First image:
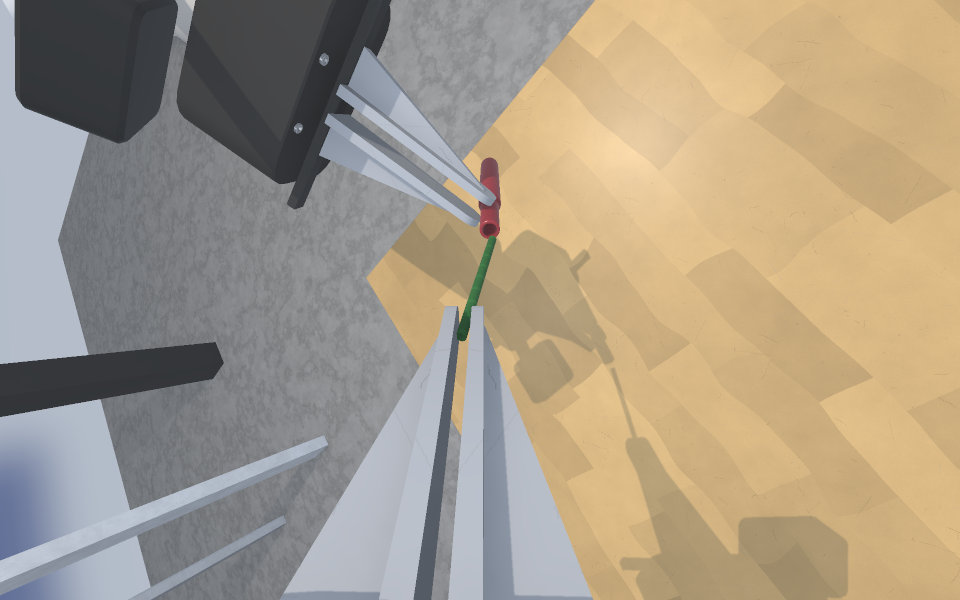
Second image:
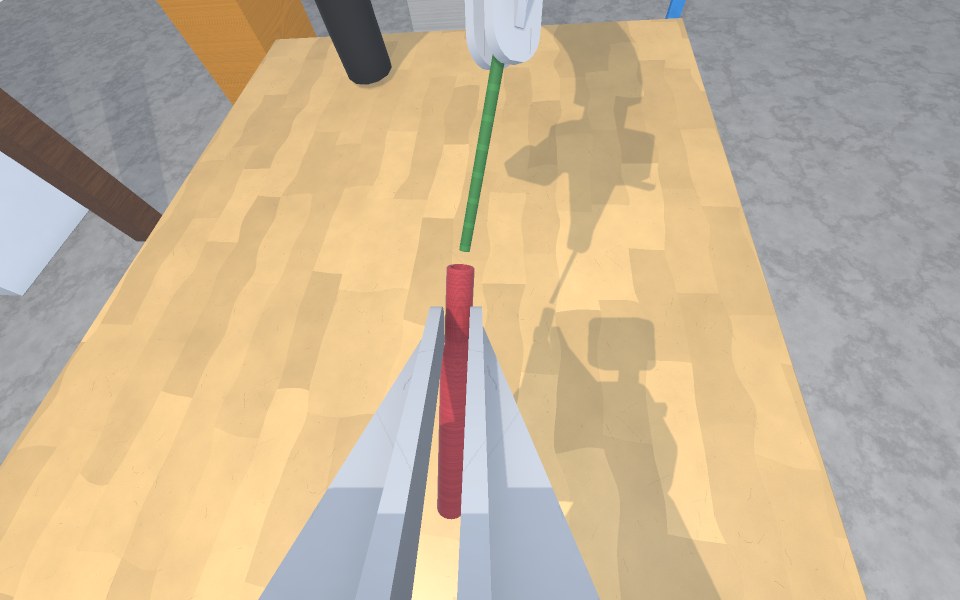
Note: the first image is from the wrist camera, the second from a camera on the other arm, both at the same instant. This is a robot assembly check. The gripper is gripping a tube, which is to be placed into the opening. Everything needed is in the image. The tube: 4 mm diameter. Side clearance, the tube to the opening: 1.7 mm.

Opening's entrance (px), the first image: [489, 230]
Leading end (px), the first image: [492, 239]
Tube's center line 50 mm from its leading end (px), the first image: [473, 299]
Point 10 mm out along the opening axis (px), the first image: [489, 238]
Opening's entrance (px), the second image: [460, 267]
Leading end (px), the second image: [464, 250]
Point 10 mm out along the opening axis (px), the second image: [461, 240]
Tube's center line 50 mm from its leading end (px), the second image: [491, 99]
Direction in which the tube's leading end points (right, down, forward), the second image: [-0.19, 0.89, 0.42]
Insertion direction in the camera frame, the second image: [-0.05, 0.94, 0.32]
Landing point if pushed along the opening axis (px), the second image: [463, 265]
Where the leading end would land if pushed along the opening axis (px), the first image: [492, 234]

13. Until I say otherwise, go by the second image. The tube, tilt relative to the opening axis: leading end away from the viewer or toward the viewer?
Away

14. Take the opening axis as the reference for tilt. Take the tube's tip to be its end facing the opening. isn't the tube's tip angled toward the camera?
no

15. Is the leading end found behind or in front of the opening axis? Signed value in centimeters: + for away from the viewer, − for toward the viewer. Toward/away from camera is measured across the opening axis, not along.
0.24

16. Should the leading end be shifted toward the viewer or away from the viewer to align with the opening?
Toward

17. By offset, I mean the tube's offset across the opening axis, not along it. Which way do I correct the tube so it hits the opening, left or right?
left

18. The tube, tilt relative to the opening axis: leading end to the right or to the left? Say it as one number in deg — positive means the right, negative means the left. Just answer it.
-7

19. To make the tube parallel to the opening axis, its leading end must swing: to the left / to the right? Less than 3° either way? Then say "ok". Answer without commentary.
Right
